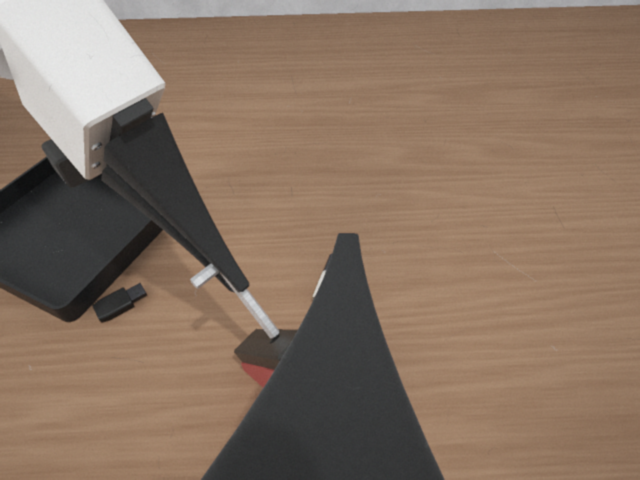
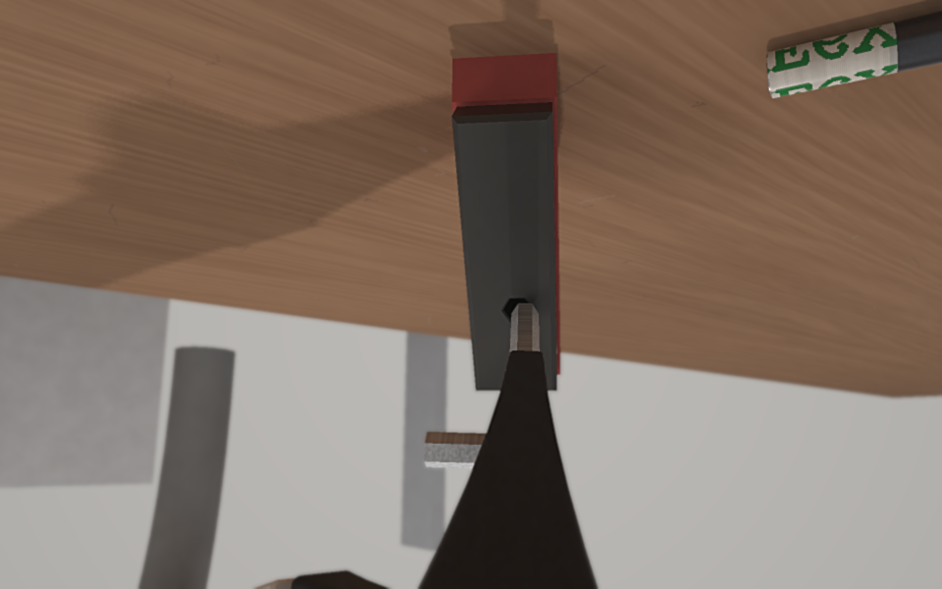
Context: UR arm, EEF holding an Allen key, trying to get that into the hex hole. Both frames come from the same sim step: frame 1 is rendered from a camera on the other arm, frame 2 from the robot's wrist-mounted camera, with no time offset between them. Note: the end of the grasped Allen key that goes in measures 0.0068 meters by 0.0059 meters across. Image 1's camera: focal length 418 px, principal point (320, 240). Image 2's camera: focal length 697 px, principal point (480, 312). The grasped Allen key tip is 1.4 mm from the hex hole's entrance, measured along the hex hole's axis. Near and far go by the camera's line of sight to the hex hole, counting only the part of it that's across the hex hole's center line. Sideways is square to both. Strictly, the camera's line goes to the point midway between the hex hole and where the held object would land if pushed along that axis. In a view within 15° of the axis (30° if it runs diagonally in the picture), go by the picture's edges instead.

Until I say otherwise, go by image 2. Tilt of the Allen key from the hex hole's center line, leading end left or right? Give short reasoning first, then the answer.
Leading end at (525, 312)
10 mm back along its center line: (524, 333)
If it were straight, that would be at (523, 333)
The difference has a component of 1.2 px right
At about 4.15 px/mm, that's 1.2 / 4.15 = 0.3 mm
Its rear end leans asin(0.3 / 10) = 2° that way, so its leading end points left
=> left

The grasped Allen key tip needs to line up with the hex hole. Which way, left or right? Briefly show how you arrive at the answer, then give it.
Leading end at (525, 312), hex hole at (517, 310)
Gap along the axis ≈ 1.4 mm
Pushed straight in, it lands at (525, 310)
Its miss has a component of 7.8 px right
Scale that way ≈ 3.91 px/mm
Offset = 7.8 / 3.91 = 2.0 mm
=> left

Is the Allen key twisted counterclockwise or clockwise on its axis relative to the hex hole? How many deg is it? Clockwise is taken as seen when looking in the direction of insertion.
clockwise, 3 degrees
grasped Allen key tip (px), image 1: (275, 335)
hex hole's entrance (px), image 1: (274, 339)
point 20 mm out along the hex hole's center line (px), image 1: (253, 313)
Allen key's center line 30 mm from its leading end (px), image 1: (244, 295)
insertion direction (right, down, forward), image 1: [0.59, 0.79, 0.17]
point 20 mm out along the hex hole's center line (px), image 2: (513, 352)
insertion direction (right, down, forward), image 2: [0.09, -0.49, 0.87]
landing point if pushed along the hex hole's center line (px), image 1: (276, 336)

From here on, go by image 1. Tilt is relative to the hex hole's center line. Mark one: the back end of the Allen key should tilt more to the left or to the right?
left

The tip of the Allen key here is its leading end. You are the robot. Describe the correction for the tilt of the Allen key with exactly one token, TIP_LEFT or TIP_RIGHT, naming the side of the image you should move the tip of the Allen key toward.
TIP_RIGHT
